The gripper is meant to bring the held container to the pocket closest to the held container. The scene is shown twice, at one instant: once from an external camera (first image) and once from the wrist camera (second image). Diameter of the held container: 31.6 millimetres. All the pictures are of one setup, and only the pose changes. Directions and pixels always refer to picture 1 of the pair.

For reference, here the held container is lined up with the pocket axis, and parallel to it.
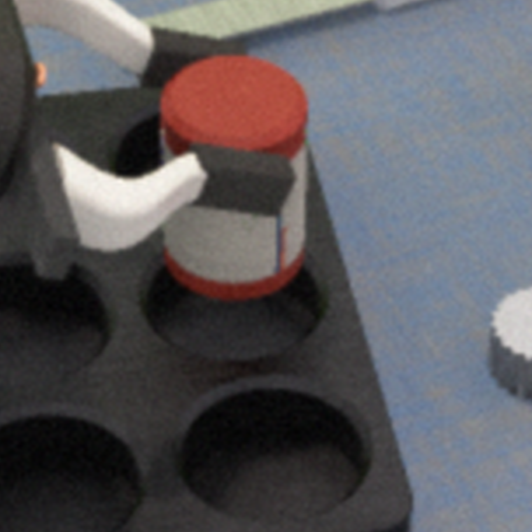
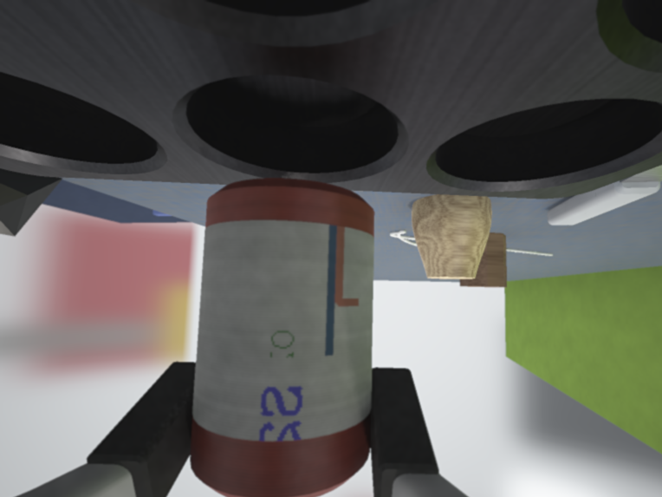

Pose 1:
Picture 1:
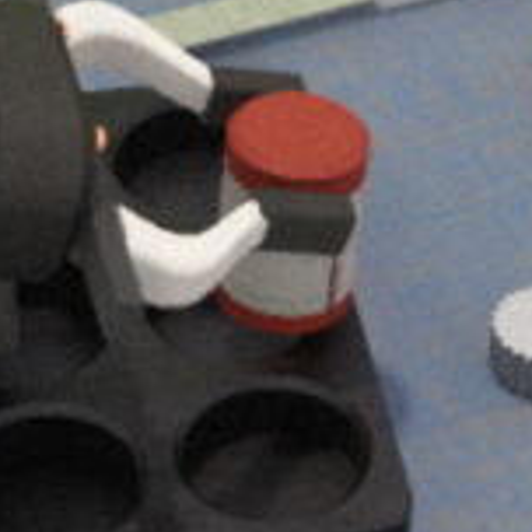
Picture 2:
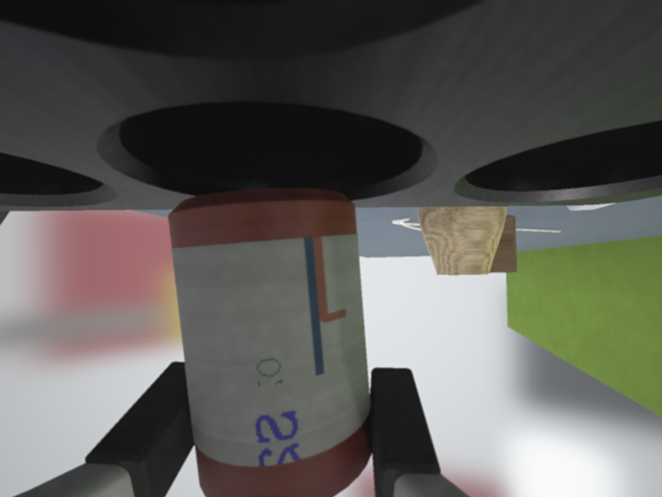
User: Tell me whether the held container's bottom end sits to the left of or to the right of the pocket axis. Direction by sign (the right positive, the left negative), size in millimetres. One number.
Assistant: 11
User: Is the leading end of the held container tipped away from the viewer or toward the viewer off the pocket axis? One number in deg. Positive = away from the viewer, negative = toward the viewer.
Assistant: -4
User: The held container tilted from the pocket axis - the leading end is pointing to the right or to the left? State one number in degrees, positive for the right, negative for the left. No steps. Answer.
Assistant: -4
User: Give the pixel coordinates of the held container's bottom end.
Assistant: (281, 295)
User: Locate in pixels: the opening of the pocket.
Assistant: (233, 292)
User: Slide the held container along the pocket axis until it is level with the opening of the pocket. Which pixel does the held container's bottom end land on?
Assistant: (281, 300)

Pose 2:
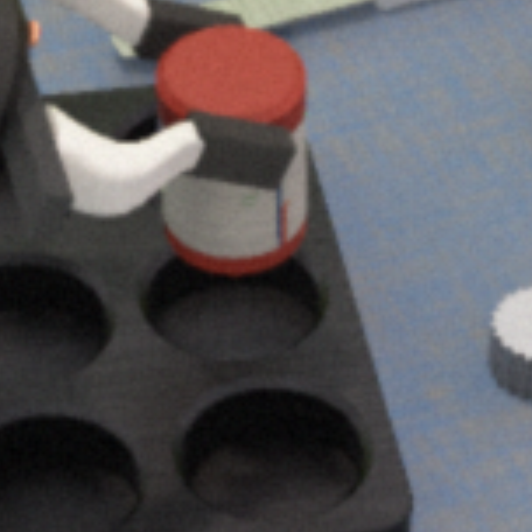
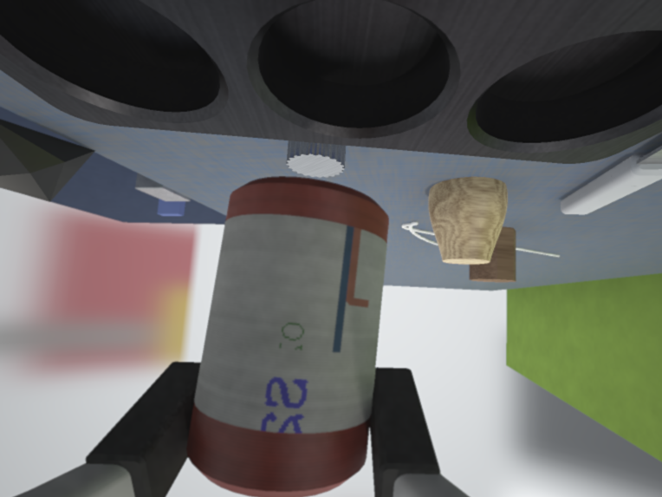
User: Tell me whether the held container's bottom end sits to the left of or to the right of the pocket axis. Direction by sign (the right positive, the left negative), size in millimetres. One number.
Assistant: 0
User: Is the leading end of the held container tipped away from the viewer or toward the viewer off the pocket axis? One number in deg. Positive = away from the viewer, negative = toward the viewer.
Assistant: 4
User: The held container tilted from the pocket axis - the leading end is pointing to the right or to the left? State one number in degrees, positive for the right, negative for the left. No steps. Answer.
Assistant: 1
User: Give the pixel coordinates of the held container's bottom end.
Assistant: (235, 228)
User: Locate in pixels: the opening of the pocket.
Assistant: (233, 292)
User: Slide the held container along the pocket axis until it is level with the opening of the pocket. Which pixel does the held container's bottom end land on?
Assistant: (235, 313)

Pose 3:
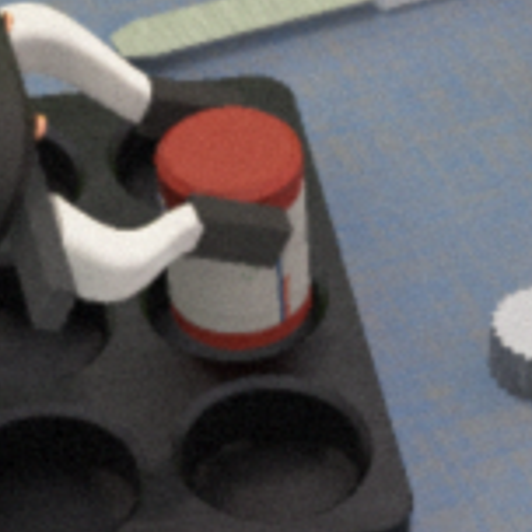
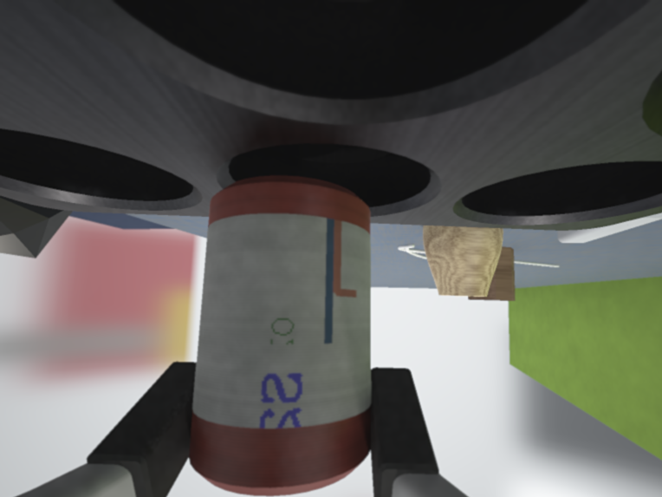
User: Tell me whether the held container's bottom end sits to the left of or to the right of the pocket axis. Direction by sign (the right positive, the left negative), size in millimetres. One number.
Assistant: 2
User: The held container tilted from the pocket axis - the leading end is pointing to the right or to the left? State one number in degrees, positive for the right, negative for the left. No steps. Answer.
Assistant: 4
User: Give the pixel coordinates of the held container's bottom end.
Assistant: (241, 307)
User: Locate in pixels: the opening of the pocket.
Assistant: (233, 292)
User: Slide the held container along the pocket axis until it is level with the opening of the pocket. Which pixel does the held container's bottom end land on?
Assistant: (241, 315)

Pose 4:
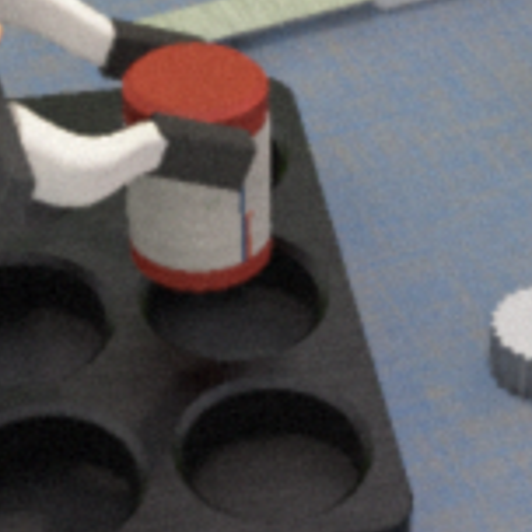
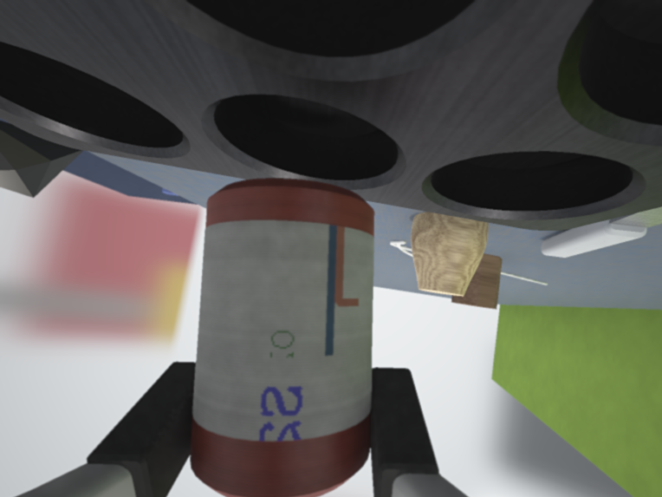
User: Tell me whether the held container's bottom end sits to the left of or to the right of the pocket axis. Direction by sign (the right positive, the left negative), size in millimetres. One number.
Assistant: -7
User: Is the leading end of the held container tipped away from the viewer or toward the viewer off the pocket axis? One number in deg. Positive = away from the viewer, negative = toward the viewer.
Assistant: -7
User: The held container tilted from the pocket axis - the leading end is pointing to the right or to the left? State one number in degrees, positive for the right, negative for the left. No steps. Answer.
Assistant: 1
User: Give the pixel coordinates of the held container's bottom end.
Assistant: (201, 255)
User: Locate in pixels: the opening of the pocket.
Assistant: (233, 292)
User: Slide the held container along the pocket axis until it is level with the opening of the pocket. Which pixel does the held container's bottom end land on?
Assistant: (201, 296)

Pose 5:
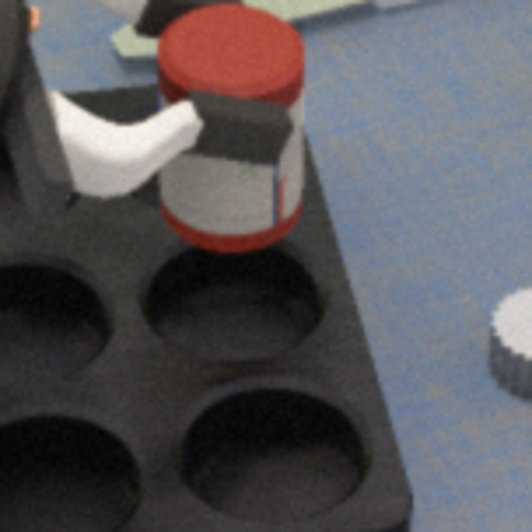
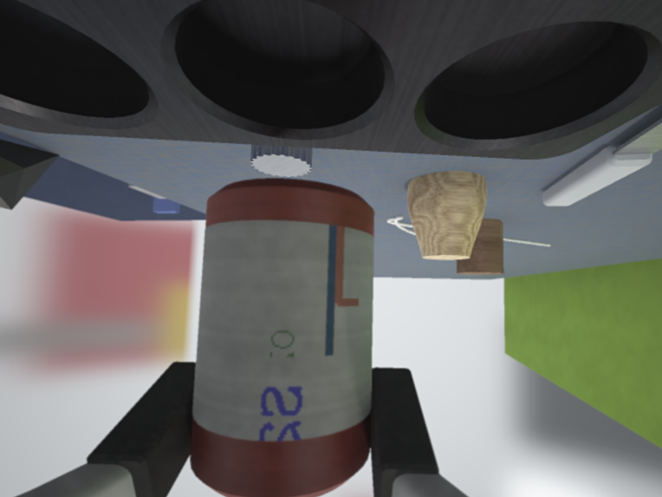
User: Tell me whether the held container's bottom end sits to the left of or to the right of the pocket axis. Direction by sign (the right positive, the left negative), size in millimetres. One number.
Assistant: -1
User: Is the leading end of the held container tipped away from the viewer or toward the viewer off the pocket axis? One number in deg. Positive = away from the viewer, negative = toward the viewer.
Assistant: 0
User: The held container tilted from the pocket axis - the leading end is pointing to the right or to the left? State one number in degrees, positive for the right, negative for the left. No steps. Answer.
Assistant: 0
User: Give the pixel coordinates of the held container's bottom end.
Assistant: (231, 210)
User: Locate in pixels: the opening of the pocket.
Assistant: (233, 292)
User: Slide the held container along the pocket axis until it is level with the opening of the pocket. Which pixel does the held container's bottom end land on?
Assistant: (231, 284)
